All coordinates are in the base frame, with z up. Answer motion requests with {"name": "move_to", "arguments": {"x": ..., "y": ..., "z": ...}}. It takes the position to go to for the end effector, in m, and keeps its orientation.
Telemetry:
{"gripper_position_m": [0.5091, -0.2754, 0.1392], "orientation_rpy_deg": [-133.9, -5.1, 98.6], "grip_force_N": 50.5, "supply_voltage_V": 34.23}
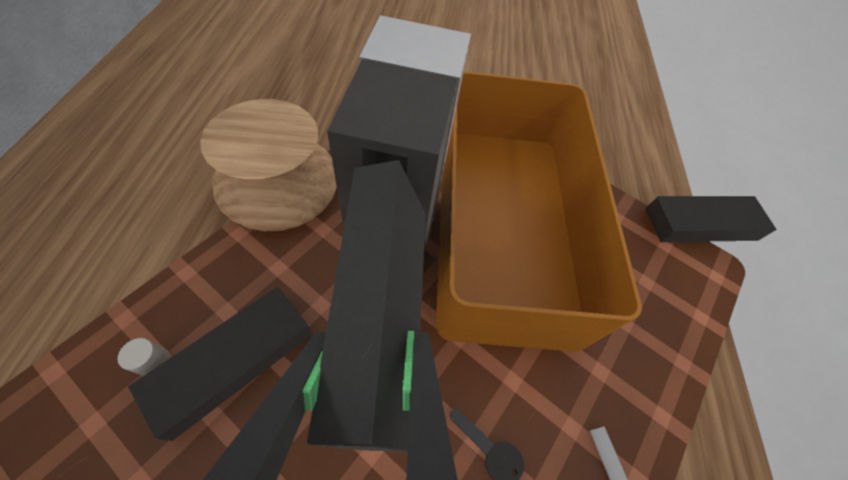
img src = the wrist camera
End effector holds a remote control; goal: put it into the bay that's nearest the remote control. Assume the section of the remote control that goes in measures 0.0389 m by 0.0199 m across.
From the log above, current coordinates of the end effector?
[0.5091, -0.2754, 0.1392]

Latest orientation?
[-133.9, -5.1, 98.6]
